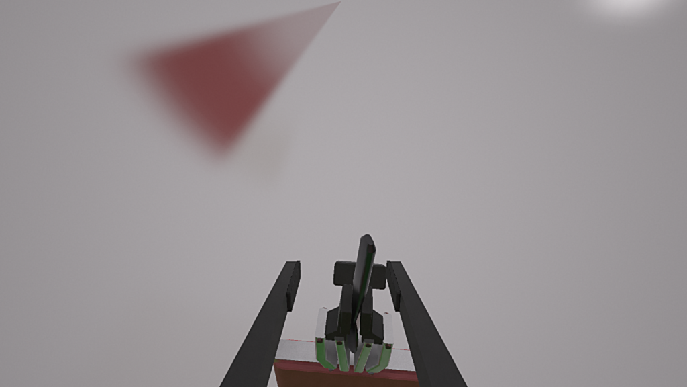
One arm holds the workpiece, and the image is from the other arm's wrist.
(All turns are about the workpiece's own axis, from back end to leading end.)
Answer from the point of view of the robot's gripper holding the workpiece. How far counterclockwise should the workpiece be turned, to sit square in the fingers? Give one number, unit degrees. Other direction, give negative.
22.6

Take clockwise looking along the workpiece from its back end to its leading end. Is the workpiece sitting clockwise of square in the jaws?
yes
